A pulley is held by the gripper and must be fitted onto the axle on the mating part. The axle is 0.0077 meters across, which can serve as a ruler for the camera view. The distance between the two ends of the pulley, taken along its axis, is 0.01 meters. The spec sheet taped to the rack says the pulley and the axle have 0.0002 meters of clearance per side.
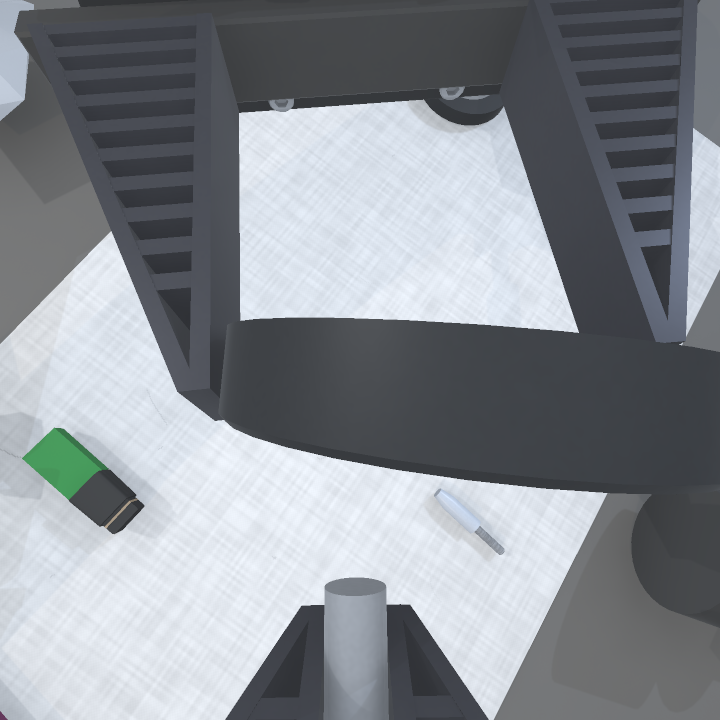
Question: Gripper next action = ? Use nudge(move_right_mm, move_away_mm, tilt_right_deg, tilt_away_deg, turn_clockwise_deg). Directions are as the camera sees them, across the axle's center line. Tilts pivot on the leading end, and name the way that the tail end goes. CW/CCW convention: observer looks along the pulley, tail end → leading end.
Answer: nudge(-12.4, 1.9, -7, 9, 0)
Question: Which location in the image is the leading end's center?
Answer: [451, 432]
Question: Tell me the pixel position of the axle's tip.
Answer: [355, 586]
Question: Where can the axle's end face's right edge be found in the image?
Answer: [386, 586]
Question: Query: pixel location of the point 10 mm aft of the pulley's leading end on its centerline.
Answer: [457, 352]
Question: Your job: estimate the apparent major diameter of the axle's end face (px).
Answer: 62 px
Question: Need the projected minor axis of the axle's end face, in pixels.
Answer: 18 px
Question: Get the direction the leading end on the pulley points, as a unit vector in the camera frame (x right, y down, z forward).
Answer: [-0.09, 1.00, -0.03]
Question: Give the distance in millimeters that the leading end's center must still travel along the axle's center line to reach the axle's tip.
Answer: 18.6 mm
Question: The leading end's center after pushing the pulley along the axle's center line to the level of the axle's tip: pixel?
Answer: [459, 592]
